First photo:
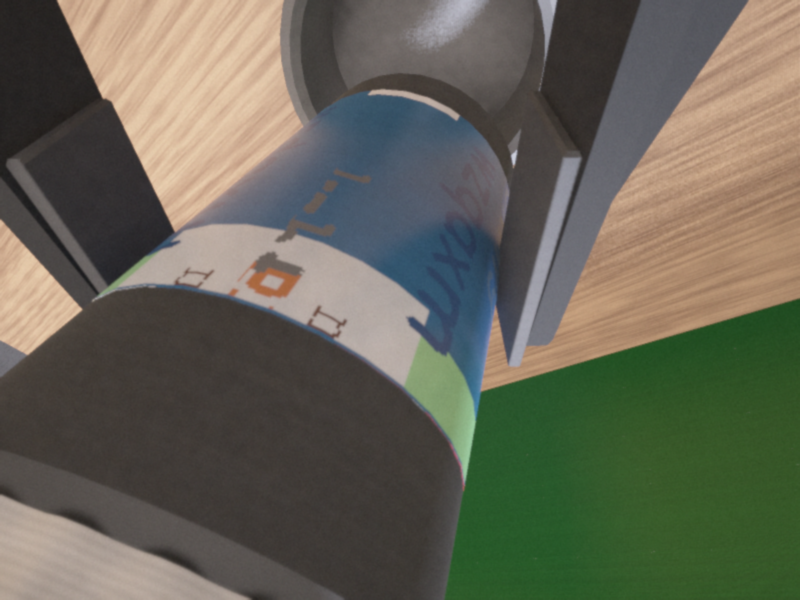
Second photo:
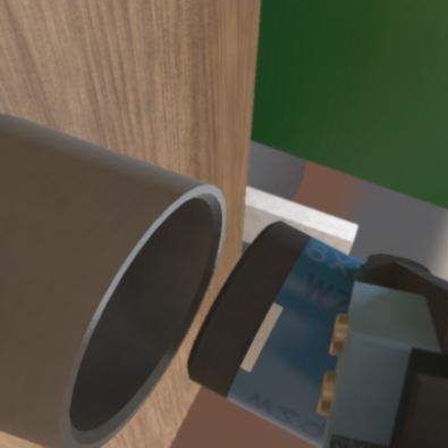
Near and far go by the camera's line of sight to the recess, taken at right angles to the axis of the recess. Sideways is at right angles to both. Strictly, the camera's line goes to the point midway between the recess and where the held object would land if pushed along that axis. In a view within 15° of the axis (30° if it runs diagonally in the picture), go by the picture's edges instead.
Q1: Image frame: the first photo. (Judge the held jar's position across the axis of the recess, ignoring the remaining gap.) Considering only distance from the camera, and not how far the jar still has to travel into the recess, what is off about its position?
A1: It is too far from the camera

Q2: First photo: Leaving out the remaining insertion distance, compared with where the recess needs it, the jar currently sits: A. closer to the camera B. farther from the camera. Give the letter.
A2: B

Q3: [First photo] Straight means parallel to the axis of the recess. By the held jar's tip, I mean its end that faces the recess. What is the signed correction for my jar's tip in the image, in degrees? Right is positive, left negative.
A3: -7.6°

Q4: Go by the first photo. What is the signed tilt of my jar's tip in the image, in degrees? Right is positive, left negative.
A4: 7.6°
